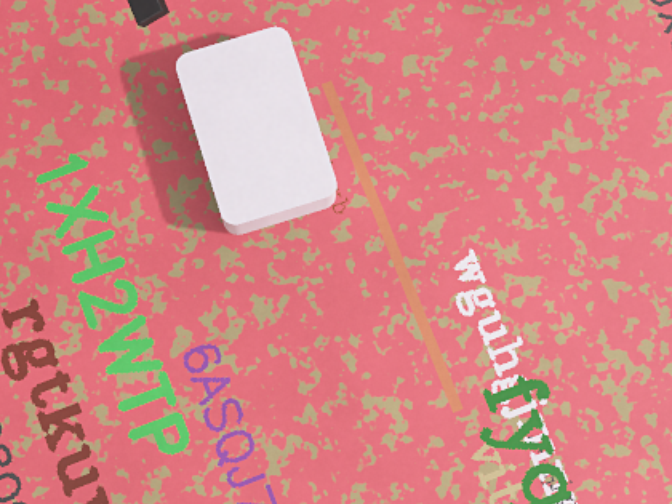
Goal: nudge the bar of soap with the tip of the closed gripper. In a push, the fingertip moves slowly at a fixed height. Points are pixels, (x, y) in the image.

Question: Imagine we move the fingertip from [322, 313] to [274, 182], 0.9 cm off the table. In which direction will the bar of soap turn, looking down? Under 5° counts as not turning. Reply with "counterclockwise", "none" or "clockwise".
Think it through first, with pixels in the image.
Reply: In the image, it goes mostly up.
The center of mass is at [256, 131].
The push's line passes through the center of mass.
Pushing up, through the center of mass, slides it with almost no turn.
Answer: none
